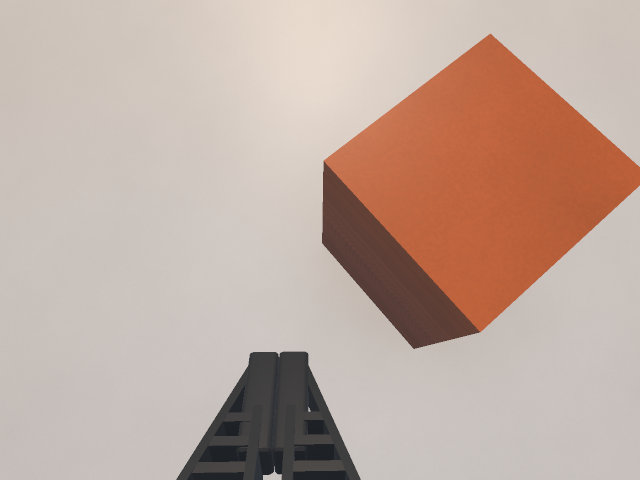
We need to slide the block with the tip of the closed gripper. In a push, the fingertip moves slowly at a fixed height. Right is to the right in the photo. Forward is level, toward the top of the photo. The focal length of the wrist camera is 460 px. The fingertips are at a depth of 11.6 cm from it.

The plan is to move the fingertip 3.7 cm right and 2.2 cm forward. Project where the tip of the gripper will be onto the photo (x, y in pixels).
[422, 278]

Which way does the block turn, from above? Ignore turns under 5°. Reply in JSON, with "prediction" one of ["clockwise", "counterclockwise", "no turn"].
{"prediction": "counterclockwise"}
